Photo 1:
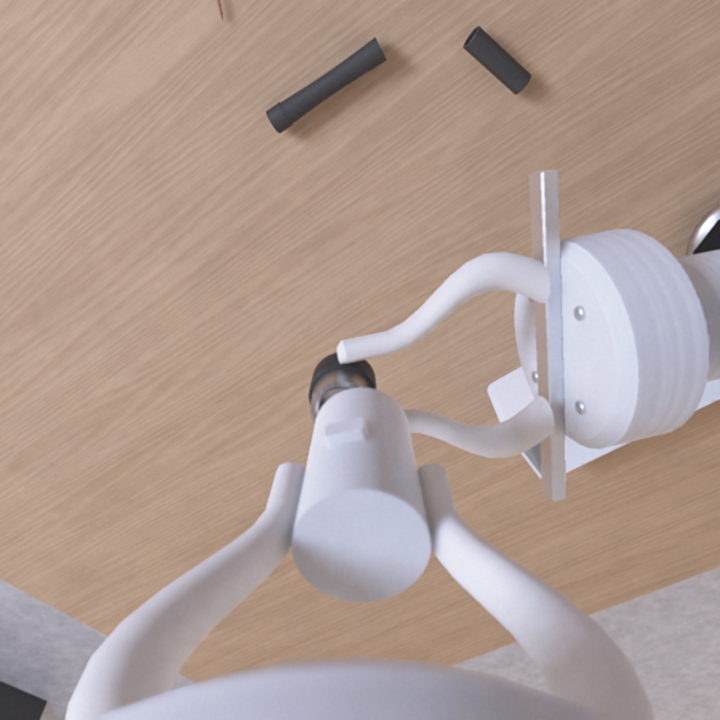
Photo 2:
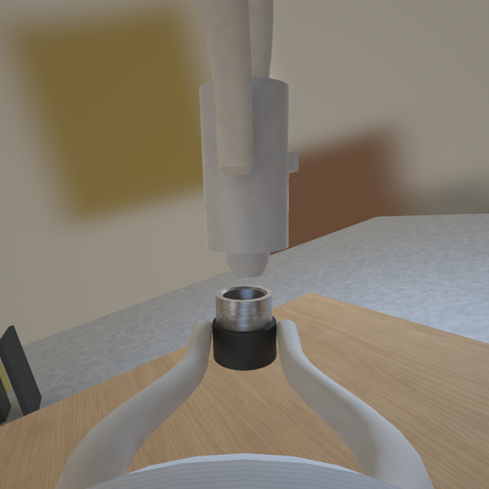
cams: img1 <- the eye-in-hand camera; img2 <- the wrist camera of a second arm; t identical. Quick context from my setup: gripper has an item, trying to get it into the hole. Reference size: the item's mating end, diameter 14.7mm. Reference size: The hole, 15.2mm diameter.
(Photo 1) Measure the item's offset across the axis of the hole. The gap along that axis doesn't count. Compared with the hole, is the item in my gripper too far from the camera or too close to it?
It's too close to the camera.

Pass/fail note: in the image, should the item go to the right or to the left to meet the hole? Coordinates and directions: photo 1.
To the left

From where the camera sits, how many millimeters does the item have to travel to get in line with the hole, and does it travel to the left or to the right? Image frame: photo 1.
6.5 mm, to the left

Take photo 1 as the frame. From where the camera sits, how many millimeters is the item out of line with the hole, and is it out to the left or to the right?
6.5 mm, to the right
